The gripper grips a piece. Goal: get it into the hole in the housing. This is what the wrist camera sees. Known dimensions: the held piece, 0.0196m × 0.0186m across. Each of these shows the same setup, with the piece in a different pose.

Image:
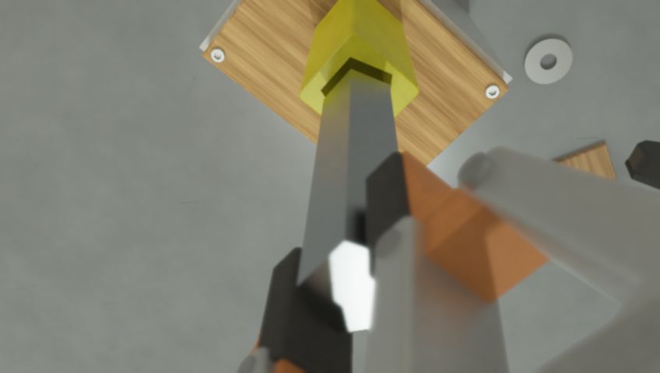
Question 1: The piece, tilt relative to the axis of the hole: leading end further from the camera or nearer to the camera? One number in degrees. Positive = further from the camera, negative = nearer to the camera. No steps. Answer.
0
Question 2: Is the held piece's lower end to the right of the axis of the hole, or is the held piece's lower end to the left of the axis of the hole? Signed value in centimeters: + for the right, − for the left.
0.00
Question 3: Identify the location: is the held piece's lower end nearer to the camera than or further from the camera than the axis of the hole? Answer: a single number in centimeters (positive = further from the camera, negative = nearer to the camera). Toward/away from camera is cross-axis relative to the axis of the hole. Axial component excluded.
0.00
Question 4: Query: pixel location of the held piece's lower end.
(358, 102)

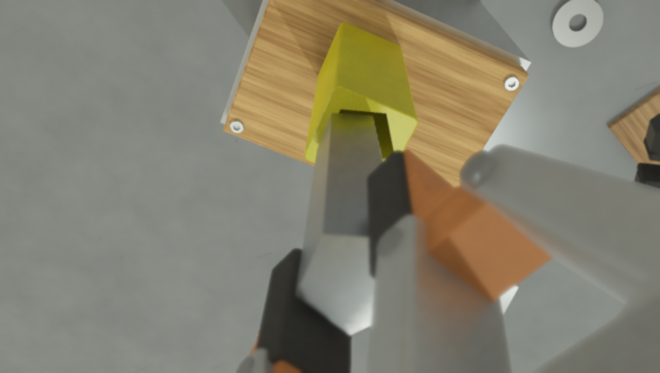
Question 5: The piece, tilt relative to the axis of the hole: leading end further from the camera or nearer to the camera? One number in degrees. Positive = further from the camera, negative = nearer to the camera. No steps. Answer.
9
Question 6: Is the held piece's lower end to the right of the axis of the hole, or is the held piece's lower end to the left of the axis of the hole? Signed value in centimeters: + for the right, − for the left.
-0.30
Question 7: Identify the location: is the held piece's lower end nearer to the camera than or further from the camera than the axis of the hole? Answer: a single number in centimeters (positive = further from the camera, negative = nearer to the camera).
-0.02
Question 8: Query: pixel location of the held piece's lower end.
(350, 141)

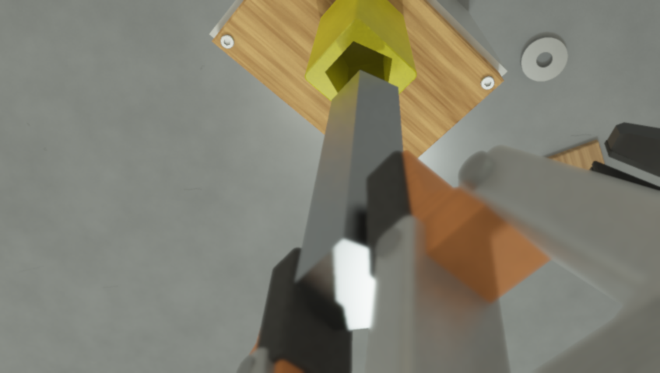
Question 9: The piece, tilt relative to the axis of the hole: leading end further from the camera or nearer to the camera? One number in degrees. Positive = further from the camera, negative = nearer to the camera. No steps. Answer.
0
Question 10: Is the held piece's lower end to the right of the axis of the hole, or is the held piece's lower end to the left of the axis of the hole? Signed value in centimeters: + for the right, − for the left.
0.21
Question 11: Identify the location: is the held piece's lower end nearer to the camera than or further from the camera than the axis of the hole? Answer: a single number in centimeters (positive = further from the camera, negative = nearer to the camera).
0.09
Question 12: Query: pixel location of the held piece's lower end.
(366, 103)

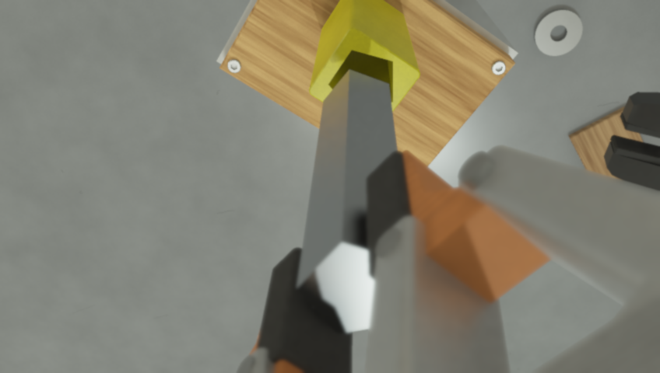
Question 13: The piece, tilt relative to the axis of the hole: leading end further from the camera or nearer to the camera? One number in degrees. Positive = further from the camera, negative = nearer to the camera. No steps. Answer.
0
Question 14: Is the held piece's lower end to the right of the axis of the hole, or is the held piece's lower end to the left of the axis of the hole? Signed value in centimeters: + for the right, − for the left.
-0.17
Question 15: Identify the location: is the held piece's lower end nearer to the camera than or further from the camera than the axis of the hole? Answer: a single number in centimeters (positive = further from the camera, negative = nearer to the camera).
-0.15
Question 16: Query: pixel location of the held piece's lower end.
(358, 102)

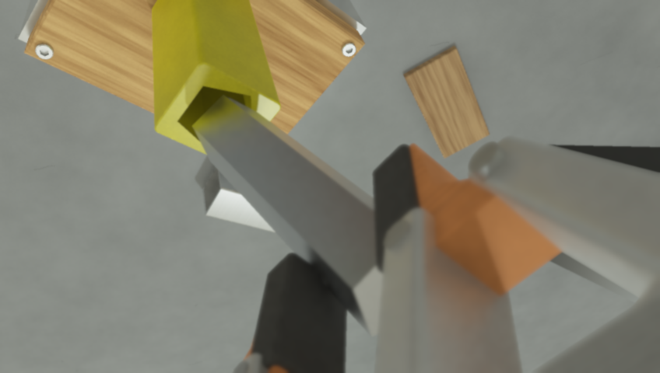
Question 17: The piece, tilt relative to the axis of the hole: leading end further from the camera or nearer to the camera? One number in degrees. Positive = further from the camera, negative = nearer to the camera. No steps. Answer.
14
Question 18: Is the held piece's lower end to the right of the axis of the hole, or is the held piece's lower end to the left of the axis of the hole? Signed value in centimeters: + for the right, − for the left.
0.18
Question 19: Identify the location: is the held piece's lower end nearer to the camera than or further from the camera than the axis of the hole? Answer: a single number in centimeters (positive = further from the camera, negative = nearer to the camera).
0.14
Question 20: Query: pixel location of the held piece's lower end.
(227, 129)

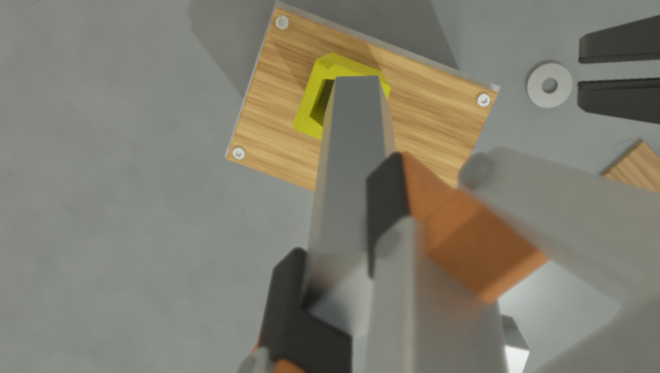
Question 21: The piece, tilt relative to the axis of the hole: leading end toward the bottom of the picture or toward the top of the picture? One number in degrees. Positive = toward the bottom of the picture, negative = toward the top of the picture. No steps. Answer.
-15
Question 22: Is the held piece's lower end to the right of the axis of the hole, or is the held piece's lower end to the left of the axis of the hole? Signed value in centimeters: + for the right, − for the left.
0.57
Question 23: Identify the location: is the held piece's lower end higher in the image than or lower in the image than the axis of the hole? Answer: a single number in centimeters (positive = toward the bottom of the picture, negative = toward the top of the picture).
-0.47
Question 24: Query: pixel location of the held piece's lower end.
(357, 103)

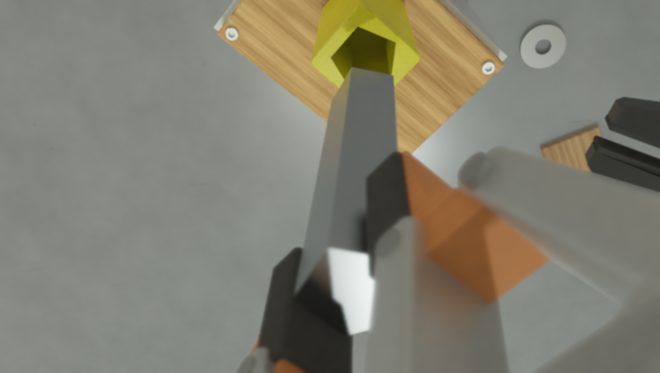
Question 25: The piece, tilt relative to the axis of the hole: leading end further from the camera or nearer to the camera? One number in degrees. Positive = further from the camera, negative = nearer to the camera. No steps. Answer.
-1
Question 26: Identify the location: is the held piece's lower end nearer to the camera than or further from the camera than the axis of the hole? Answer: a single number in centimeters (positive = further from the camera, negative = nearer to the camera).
0.19
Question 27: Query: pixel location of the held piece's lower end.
(366, 98)

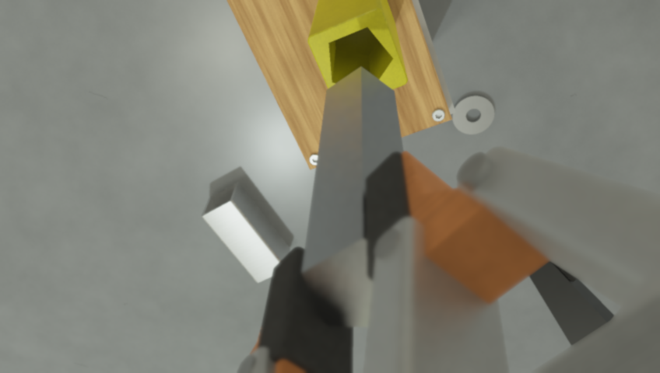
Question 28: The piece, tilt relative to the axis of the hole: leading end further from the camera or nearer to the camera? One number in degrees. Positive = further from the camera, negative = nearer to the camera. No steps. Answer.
0
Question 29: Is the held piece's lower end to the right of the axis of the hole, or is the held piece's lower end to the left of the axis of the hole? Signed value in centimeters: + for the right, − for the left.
0.04
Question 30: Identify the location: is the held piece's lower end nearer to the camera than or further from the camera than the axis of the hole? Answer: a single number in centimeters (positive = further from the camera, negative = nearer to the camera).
0.25
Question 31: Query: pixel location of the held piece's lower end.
(360, 100)
